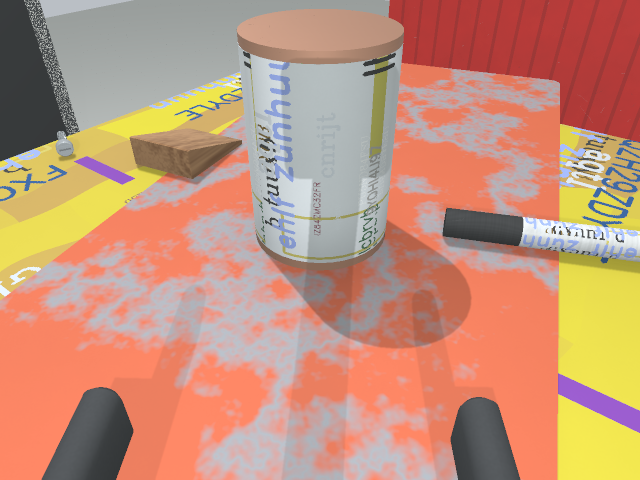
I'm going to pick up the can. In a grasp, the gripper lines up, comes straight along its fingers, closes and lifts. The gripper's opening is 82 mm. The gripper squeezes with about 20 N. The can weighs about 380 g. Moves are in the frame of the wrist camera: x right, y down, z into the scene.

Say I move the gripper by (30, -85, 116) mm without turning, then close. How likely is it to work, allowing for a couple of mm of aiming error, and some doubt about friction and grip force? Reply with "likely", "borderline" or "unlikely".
unlikely

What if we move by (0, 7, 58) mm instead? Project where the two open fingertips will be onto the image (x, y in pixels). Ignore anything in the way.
(189, 375) and (411, 381)

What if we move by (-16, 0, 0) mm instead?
(66, 410) and (388, 419)

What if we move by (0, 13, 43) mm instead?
(176, 404) and (418, 411)
